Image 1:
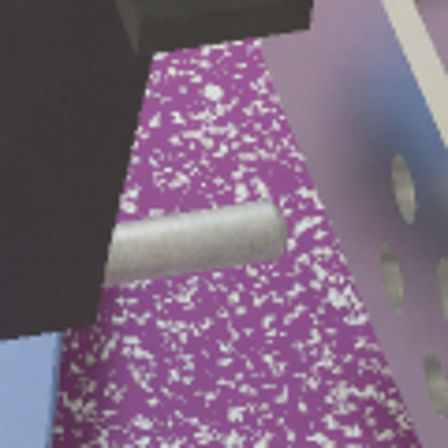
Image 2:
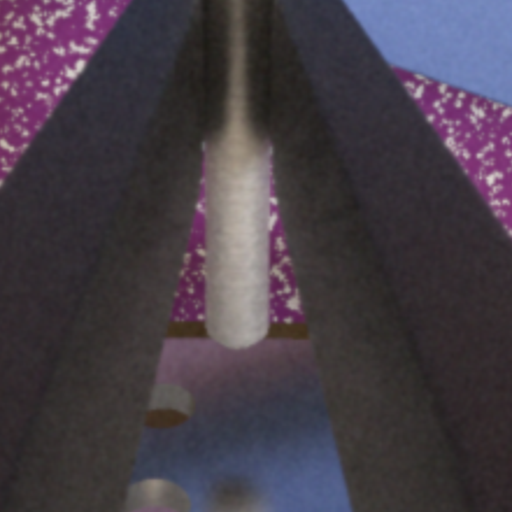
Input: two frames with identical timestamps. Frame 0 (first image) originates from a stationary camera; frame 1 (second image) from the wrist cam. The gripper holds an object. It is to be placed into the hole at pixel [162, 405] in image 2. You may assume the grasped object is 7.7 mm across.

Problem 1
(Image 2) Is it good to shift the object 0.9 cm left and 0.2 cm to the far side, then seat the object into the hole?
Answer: Yes. It's already straight, so go ahead.
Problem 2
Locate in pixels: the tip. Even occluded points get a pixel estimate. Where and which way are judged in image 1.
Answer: (281, 227)
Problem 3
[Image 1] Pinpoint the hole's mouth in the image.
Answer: (391, 278)
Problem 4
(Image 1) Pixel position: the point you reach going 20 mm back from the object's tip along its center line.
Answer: (132, 252)
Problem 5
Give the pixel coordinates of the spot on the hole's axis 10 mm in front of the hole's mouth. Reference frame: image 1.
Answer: (316, 291)
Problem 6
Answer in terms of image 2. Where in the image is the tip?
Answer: (237, 335)
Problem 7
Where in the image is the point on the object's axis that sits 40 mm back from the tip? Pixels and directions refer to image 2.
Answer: (237, 36)
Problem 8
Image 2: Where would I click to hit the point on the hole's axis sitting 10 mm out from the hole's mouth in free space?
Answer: (161, 338)
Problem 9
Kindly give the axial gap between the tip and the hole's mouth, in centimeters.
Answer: 1.2 cm
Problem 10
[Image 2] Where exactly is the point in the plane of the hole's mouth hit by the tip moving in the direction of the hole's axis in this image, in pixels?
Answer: (236, 416)
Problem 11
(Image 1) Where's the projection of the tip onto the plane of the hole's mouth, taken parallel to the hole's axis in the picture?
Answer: (369, 212)
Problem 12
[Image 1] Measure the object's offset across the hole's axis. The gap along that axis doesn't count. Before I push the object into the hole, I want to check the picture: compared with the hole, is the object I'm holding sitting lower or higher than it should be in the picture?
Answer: higher
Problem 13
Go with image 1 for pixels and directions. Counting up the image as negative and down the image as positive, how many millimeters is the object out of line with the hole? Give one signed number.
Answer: -9 mm
